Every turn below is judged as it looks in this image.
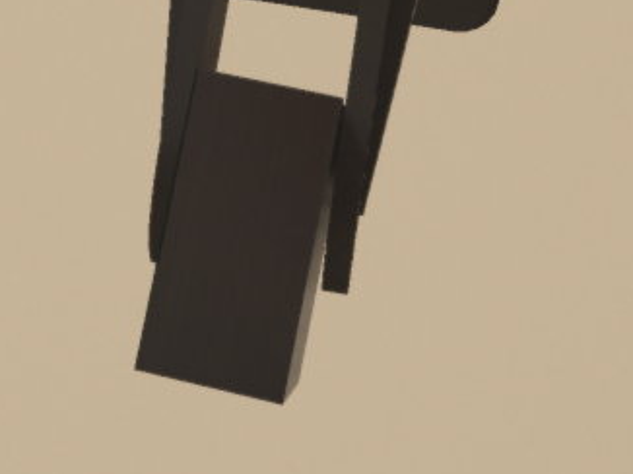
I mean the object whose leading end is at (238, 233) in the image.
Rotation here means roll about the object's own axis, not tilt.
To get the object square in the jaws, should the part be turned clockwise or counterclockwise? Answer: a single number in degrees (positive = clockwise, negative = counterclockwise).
-3.3
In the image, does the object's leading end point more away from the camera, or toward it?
Toward
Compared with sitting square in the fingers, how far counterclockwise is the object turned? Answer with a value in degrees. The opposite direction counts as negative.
-3.3
